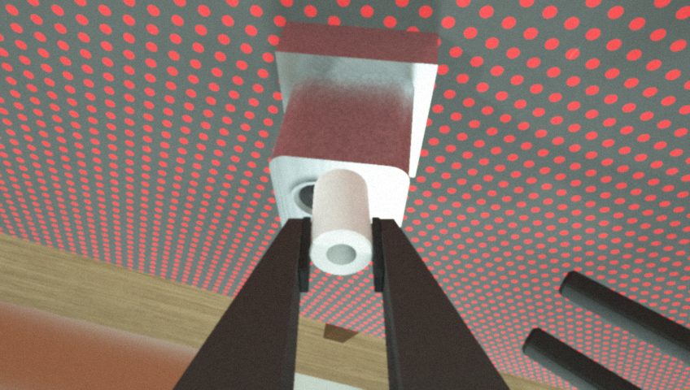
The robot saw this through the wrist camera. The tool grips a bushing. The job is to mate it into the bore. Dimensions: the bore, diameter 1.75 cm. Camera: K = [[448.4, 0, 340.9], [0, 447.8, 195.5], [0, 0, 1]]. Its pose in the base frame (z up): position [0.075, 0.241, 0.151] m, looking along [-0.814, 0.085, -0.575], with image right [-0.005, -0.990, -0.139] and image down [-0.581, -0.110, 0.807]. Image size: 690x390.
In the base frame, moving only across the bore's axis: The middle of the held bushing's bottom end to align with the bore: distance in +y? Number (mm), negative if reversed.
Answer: 8.4

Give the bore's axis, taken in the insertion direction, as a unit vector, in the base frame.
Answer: [0.00, 0.00, -1.00]

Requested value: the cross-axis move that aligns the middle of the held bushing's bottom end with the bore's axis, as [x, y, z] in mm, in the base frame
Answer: [-23.2, 8.4, 0.0]

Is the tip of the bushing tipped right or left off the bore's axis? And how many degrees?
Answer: left, 6°

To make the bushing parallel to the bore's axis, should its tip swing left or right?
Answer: right

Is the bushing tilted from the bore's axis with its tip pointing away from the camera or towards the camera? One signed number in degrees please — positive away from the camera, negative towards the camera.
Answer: 17

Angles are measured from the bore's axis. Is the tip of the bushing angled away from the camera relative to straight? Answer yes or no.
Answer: yes

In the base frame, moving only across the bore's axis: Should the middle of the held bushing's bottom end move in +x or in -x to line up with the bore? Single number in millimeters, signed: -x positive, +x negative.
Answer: 23.2

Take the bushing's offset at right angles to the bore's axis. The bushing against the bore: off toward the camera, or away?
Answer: toward the camera

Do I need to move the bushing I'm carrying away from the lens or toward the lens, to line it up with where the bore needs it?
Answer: I need to move it away from the lens.

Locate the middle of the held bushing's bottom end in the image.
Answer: [341, 190]

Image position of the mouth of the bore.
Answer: [322, 202]

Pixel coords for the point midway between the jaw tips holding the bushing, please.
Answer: [341, 227]

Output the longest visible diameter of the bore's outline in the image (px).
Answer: 49 px

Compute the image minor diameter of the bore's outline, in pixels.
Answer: 27 px

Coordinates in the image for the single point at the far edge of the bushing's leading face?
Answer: [337, 211]

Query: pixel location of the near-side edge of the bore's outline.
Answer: [324, 188]

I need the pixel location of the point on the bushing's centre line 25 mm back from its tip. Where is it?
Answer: [341, 251]

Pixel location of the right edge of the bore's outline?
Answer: [346, 206]

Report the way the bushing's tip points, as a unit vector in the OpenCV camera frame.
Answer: [0.00, -0.62, 0.78]

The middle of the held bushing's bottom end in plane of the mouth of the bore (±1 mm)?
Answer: no
